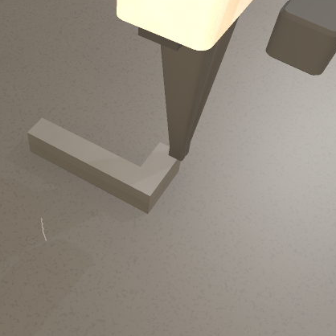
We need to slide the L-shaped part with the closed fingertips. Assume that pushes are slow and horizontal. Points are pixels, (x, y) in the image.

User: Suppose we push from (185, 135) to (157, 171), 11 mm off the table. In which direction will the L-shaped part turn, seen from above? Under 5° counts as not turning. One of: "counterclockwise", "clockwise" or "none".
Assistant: clockwise
